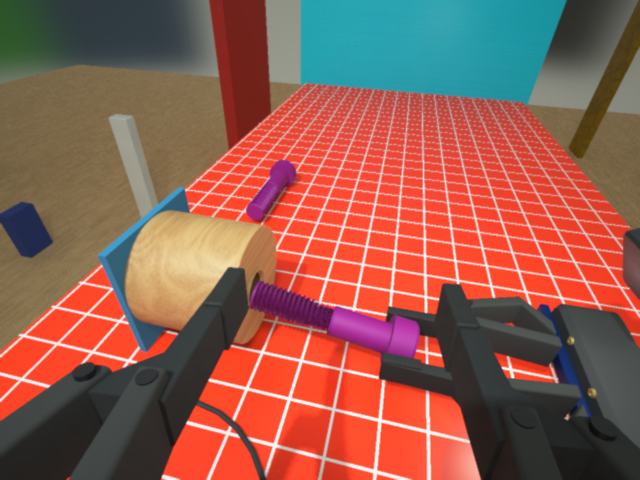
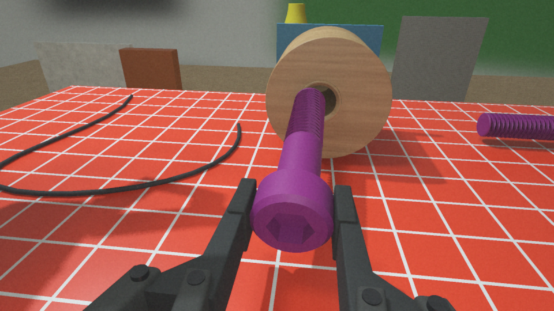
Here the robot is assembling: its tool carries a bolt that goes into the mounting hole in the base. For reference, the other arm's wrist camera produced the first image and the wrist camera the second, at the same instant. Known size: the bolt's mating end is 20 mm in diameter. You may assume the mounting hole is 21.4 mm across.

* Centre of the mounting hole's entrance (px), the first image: (256, 288)
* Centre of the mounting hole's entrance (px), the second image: (319, 102)
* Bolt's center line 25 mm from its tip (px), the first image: (291, 306)
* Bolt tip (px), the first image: (255, 294)
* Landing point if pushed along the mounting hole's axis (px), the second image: (309, 100)
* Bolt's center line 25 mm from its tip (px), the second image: (306, 121)
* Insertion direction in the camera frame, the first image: [-0.97, -0.16, 0.17]

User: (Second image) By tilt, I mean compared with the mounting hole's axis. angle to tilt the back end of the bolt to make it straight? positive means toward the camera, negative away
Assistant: +8°

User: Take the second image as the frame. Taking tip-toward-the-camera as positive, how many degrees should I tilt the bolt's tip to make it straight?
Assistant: -8 degrees
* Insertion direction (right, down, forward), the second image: [0.12, -0.46, 0.88]

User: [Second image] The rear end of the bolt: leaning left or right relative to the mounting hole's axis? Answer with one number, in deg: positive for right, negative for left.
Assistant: -2

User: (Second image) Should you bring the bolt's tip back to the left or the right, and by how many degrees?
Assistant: The left, 2°
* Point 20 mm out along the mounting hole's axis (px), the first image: (285, 294)

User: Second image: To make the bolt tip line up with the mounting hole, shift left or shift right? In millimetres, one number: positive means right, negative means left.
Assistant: 6.1

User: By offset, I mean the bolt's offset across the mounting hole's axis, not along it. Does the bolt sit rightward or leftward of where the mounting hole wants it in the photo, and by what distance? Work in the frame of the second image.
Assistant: Leftward, 6.1 mm

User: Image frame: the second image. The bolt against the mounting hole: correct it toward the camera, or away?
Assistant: away

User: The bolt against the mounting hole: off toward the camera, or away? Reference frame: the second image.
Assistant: toward the camera
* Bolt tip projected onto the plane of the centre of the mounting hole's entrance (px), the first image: (253, 294)
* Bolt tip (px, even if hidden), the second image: (309, 101)
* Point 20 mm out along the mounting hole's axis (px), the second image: (319, 113)

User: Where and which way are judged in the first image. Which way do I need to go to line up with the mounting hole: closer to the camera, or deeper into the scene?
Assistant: Deeper into the scene.

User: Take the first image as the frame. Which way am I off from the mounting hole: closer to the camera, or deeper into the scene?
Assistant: Closer to the camera.

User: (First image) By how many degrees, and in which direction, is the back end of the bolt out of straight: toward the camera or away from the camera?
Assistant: 5°, away from the camera
